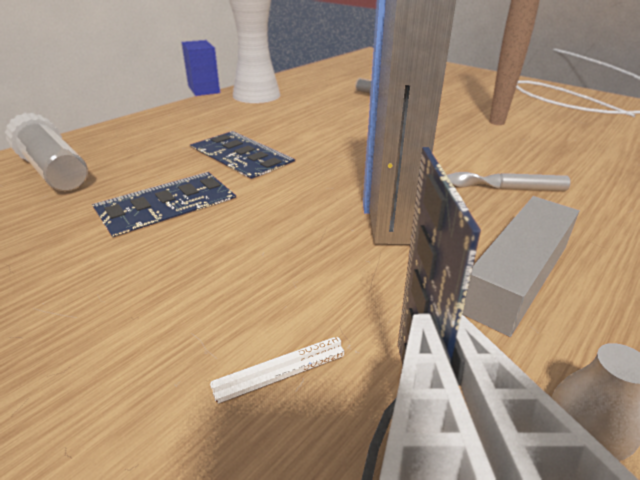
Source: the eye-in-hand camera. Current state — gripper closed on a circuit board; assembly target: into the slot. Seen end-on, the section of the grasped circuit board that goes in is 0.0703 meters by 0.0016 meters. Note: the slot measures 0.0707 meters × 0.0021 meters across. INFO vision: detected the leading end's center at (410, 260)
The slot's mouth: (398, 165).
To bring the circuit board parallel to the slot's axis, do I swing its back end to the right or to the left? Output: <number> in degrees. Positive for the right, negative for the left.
-4
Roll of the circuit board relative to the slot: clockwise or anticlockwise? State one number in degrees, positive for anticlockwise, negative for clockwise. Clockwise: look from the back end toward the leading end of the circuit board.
1
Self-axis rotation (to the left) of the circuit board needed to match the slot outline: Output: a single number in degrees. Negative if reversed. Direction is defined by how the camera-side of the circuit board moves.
-1
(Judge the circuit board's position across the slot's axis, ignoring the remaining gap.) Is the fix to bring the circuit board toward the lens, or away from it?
Away from the lens, 10.5 mm.
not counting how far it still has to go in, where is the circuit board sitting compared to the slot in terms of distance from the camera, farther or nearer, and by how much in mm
nearer, 10.5 mm
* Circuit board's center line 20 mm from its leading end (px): (427, 307)
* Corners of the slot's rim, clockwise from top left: (404, 87), (410, 87), (393, 230), (389, 230)
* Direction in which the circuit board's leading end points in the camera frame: [-0.07, -0.56, 0.83]
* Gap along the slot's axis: 0.0799 m
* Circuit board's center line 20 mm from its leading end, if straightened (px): (422, 308)
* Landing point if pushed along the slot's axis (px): (381, 148)
